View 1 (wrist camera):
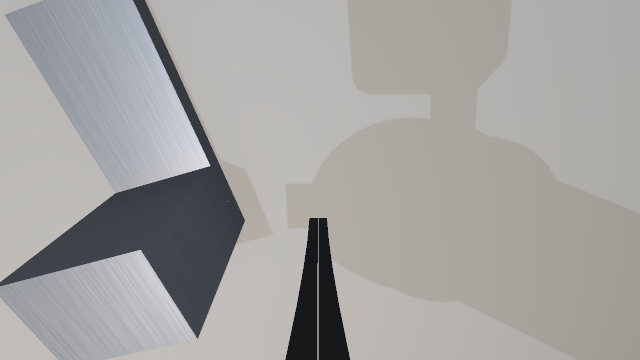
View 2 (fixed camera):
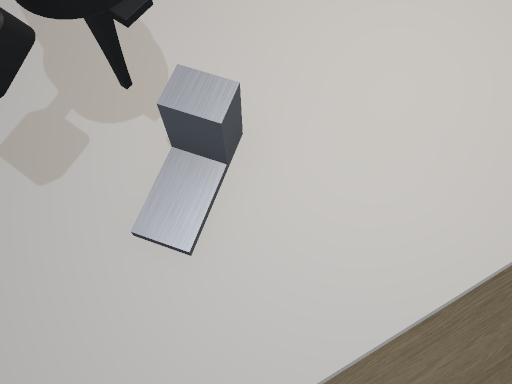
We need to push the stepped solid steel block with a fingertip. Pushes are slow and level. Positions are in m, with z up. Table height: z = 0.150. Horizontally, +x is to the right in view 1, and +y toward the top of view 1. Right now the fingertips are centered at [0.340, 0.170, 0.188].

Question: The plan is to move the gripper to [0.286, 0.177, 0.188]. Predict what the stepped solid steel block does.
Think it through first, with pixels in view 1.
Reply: The push goes from [318, 223] to [159, 208].
In view 1, it goes mostly left.
The center of mass is at [147, 209]. Projected to the push's height, it's at [132, 225].
The push's line passes above the center of mass.
Pushing left, above the center of mass, turns it counterclockwise.
Answer: It slides, and turns counterclockwise by about 5° (seen from above).

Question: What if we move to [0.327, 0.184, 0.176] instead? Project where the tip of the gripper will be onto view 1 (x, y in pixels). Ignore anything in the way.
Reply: [280, 175]
